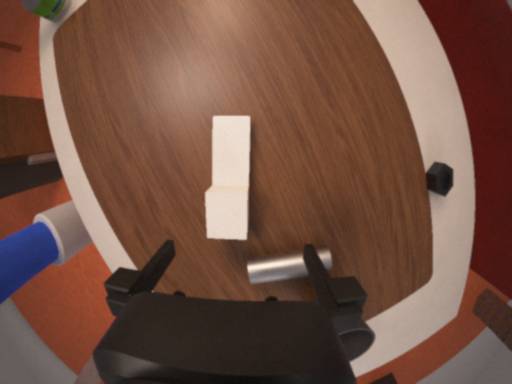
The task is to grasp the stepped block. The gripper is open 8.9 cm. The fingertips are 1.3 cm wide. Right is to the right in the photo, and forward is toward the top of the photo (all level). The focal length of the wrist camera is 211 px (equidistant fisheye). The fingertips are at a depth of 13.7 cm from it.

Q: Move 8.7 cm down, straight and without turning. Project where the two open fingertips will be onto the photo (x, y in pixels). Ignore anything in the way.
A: (202, 210) and (285, 211)

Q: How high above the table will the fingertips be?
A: -0.6 cm

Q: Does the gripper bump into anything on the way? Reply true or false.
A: true

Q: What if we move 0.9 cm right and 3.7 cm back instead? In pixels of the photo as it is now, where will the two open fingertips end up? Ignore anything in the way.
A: (194, 290) and (309, 292)

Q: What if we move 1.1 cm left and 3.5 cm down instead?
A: (177, 228) and (281, 231)
